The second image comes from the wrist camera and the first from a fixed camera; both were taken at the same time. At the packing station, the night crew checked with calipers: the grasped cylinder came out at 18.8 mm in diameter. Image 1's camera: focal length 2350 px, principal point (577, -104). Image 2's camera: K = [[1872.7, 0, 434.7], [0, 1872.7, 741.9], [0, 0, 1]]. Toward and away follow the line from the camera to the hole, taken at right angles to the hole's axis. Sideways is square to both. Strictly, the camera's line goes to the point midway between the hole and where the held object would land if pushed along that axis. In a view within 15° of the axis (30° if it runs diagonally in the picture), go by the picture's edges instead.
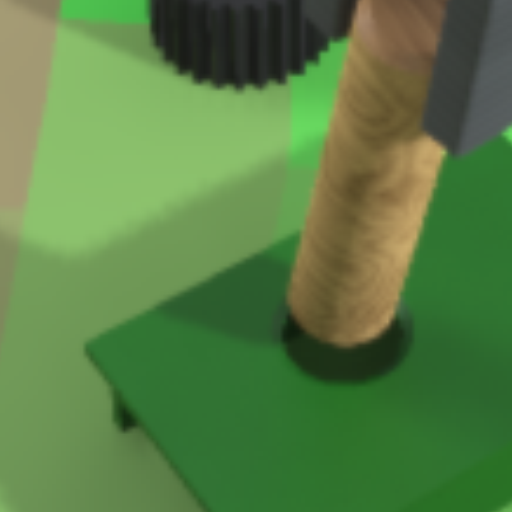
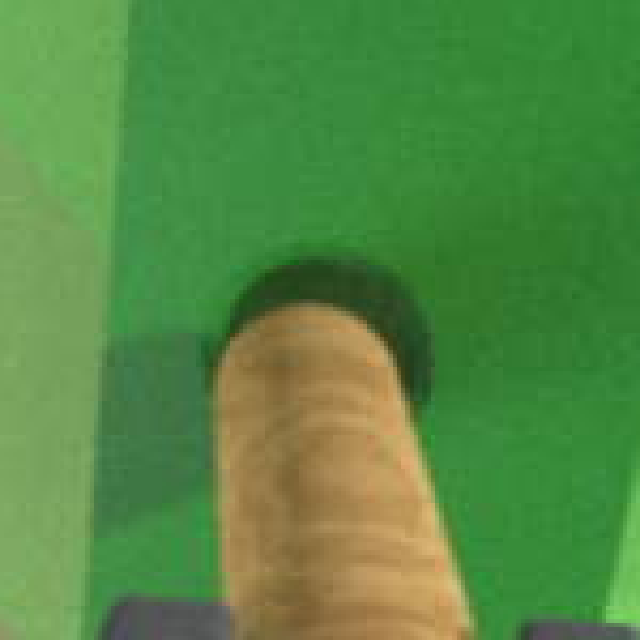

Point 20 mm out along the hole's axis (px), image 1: (344, 256)
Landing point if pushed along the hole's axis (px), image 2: (317, 365)
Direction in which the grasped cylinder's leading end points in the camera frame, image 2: [-0.11, -0.49, 0.87]
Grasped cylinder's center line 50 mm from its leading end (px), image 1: (383, 147)
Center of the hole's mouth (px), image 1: (342, 329)
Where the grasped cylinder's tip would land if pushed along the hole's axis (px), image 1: (340, 330)
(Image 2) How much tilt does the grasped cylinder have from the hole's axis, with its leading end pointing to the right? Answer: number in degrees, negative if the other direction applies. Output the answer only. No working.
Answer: -11
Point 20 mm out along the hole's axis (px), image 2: (288, 420)
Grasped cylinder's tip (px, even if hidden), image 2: (306, 388)
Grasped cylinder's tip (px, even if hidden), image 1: (341, 302)
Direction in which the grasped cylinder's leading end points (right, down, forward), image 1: [-0.21, 0.62, 0.75]
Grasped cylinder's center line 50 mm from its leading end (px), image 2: (339, 587)
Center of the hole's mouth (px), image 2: (317, 361)
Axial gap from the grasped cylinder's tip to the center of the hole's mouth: 8.0 mm
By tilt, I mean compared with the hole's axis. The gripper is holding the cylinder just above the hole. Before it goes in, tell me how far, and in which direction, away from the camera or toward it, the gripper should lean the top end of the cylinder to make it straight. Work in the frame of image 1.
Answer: 9 degrees, away from the camera
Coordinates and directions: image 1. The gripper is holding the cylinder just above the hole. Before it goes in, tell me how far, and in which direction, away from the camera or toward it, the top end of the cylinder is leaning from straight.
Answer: 9 degrees, toward the camera
